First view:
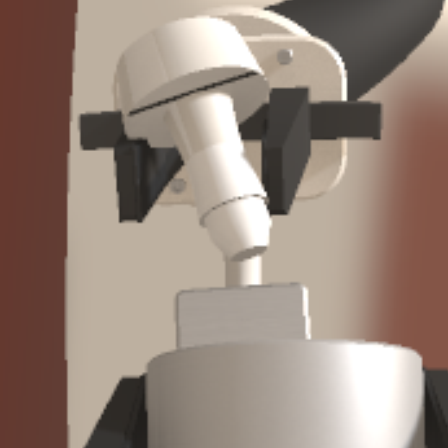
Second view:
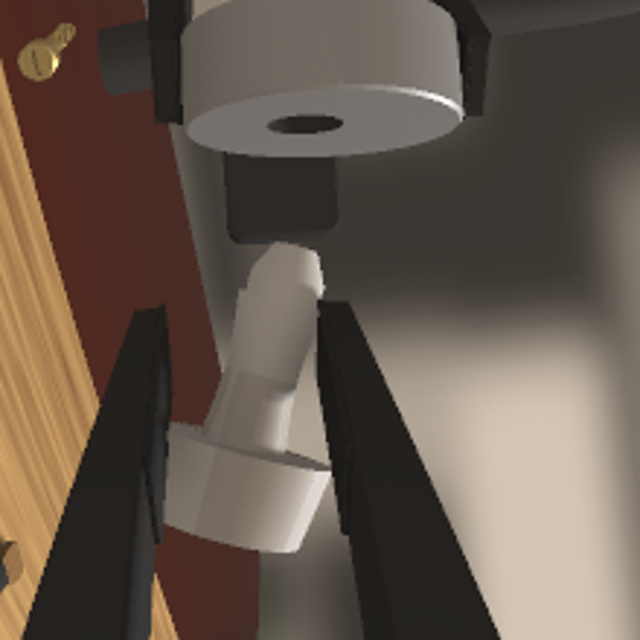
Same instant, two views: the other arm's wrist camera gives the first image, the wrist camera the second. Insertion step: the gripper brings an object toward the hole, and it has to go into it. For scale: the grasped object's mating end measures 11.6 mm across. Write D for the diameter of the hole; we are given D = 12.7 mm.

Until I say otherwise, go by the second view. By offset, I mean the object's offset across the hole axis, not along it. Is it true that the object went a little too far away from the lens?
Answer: No
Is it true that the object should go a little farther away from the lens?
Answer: Yes
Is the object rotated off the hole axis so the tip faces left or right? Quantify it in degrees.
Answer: right, 18°
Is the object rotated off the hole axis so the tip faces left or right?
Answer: right
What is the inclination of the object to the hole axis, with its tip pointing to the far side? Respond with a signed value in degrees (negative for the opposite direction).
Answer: 2
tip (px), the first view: [249, 253]
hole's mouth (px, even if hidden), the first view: [265, 363]
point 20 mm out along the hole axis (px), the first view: [263, 251]
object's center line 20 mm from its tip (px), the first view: [215, 159]
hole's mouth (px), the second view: [305, 124]
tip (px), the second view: [296, 248]
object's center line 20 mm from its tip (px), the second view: [262, 372]
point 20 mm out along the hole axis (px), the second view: [310, 245]
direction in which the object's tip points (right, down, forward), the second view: [0.26, -0.96, -0.01]
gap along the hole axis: 21 mm
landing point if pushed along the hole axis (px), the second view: [289, 118]
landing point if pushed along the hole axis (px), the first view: [250, 367]
